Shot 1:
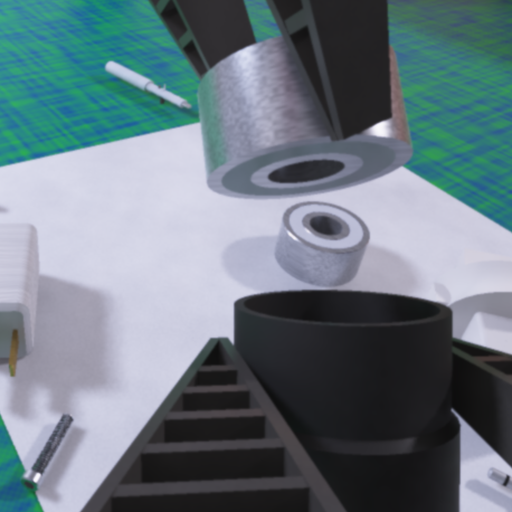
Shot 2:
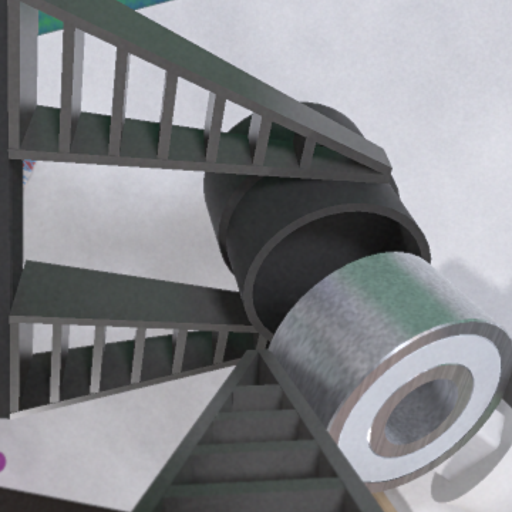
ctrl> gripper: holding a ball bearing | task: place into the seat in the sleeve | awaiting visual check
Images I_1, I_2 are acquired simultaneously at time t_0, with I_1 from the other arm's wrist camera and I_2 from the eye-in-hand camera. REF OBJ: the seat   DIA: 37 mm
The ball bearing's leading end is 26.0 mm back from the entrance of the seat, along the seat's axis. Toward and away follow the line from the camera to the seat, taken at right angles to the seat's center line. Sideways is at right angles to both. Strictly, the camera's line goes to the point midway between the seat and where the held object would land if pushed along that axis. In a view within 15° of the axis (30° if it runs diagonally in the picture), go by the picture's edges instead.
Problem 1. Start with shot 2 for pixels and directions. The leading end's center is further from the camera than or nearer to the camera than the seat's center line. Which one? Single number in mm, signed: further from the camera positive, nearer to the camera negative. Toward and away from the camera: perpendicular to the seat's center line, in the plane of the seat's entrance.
-11

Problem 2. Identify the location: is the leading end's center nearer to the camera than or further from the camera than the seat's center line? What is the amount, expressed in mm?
nearer, 11 mm

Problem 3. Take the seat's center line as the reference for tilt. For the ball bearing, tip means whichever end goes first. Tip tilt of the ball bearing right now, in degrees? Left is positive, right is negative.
+14°

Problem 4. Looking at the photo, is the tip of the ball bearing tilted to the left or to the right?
To the left.
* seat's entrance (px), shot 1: [337, 304]
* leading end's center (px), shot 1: [305, 172]
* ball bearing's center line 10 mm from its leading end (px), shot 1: [298, 121]
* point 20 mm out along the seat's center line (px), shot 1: [337, 204]
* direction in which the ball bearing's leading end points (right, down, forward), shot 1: [0.08, 0.98, -0.21]
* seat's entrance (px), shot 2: [337, 283]
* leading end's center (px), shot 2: [355, 338]
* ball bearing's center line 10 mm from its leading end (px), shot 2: [390, 377]
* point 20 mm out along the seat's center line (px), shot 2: [370, 350]
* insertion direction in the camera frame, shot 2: [-0.13, -0.56, 0.82]
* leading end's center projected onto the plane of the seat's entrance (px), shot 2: [313, 250]
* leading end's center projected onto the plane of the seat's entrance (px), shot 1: [306, 312]

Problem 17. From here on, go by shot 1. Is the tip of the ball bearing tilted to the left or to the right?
The tip is tilted to the right.

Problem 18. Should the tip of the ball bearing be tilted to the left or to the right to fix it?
The tip should be tilted to the left.
